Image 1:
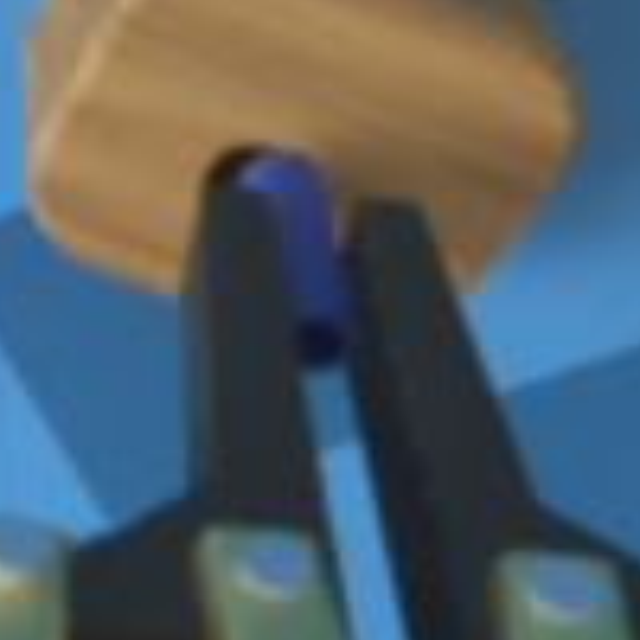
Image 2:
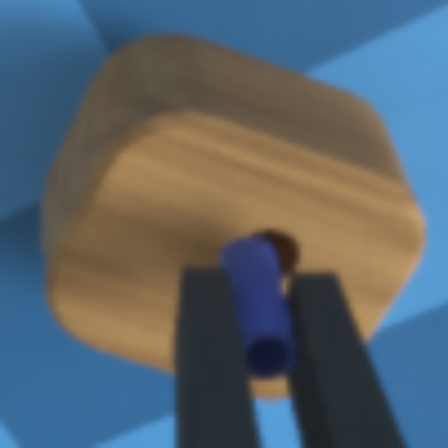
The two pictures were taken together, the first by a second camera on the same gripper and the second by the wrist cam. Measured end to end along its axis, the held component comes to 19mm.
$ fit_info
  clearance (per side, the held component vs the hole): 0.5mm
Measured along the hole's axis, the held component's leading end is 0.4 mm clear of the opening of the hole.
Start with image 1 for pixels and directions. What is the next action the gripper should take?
Tilt the held component's tail end 4 deg toward the viewer, pivoting on its tip. Move the held component 2.3 mm to the left. Then push it straight in.

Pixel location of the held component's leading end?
(280, 182)

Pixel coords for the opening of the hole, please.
(249, 181)

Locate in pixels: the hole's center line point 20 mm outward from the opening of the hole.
(279, 339)

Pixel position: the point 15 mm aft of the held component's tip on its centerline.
(306, 307)

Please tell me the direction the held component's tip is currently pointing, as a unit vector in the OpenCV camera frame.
[0.02, -0.62, 0.79]

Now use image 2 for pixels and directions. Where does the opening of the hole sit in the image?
(267, 256)

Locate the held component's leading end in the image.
(246, 260)

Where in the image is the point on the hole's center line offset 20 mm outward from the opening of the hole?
(293, 367)

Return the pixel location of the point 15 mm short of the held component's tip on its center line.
(261, 334)

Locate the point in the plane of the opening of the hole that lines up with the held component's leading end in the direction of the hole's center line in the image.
(246, 259)

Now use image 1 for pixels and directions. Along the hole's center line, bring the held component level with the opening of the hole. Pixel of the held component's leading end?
(279, 179)
